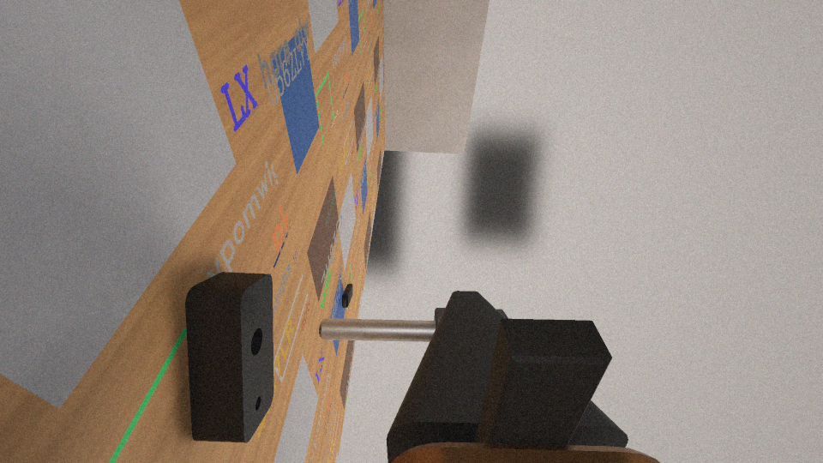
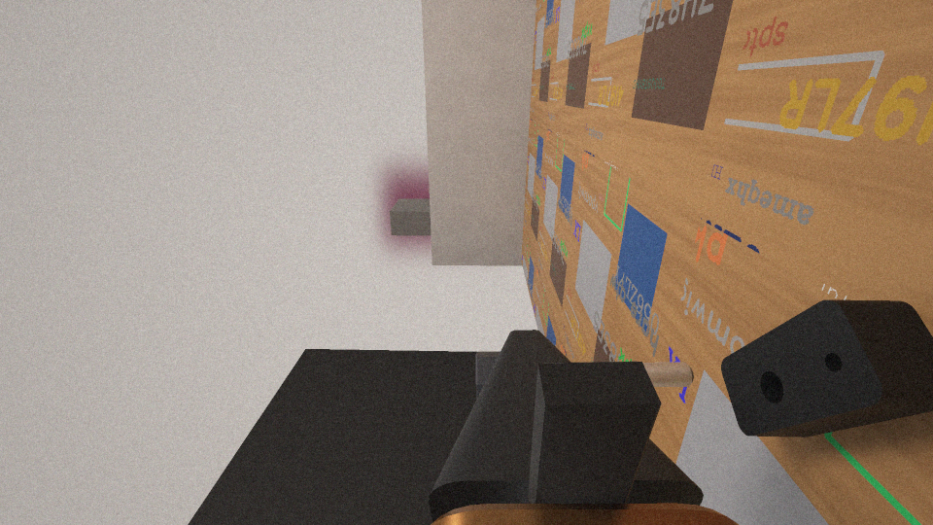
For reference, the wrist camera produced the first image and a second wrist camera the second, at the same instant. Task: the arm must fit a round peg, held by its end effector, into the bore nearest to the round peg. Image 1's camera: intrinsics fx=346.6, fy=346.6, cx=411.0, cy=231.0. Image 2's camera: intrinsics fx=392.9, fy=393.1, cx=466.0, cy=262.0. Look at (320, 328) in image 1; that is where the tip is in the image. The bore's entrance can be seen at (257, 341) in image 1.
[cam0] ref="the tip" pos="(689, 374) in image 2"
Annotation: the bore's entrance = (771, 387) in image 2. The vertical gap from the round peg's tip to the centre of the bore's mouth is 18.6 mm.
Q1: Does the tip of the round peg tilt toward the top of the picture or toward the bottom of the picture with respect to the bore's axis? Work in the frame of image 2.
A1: Up
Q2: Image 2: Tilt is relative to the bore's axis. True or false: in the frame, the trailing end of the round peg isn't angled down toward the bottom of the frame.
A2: False
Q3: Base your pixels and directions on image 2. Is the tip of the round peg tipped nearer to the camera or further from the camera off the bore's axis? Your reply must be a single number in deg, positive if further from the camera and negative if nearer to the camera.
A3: -1
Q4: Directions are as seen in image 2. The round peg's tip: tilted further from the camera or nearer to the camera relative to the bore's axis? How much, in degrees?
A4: 1° nearer
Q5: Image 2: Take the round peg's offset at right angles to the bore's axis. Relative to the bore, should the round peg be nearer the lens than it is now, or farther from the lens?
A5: Nearer
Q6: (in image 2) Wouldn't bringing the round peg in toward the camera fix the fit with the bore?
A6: Yes
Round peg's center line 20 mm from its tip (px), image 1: (383, 330)
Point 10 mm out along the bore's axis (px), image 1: (289, 342)
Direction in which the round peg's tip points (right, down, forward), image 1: [-1.00, -0.02, 0.01]
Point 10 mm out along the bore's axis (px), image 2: (732, 386)
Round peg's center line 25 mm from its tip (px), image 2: (597, 375)
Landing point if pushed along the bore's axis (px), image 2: (758, 375)
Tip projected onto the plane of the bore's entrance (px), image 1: (262, 326)
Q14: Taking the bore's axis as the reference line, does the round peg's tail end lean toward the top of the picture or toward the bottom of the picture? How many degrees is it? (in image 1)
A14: 1° up
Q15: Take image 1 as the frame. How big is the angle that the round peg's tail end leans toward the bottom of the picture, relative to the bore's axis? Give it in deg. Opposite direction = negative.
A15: -1
